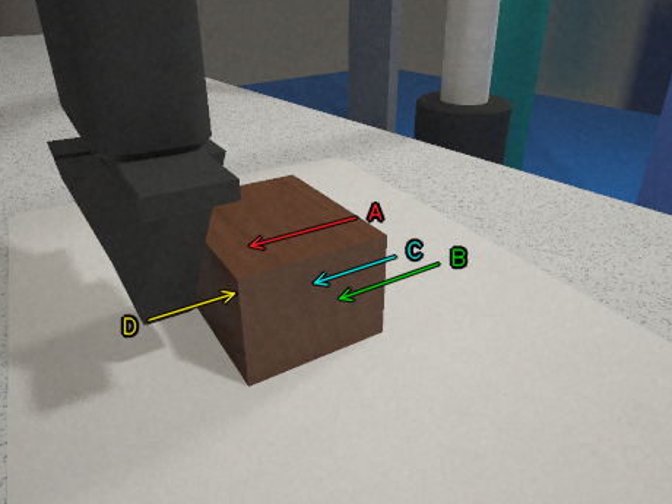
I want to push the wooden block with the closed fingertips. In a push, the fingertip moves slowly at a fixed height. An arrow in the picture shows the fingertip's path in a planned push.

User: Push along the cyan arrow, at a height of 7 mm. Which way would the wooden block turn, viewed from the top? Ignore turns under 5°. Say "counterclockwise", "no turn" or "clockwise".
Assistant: no turn
